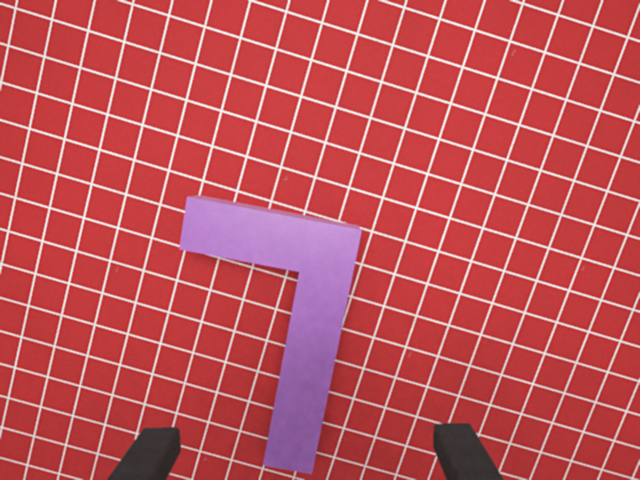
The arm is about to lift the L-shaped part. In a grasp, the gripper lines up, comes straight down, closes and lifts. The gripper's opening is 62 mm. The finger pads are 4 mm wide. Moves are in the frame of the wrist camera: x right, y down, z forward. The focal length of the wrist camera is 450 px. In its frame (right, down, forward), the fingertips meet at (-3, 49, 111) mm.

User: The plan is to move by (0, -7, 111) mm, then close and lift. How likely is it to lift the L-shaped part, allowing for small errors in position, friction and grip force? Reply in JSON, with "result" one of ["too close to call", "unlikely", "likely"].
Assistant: {"result": "too close to call"}

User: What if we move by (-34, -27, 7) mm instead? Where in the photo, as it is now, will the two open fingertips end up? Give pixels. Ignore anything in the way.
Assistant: (59, 325) and (294, 321)

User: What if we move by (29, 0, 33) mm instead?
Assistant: (305, 393) and (498, 390)
